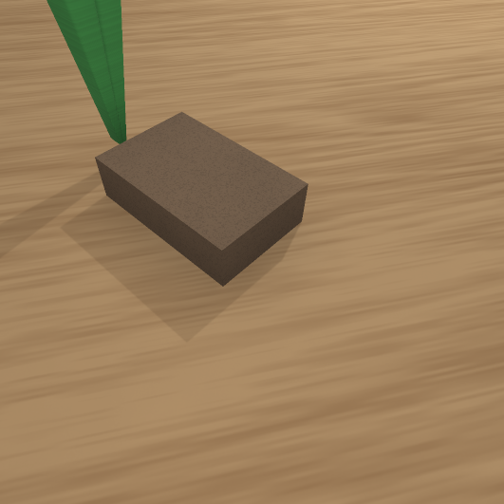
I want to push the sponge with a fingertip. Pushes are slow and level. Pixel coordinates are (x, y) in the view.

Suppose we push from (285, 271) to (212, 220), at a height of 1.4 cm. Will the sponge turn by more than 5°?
Yes.
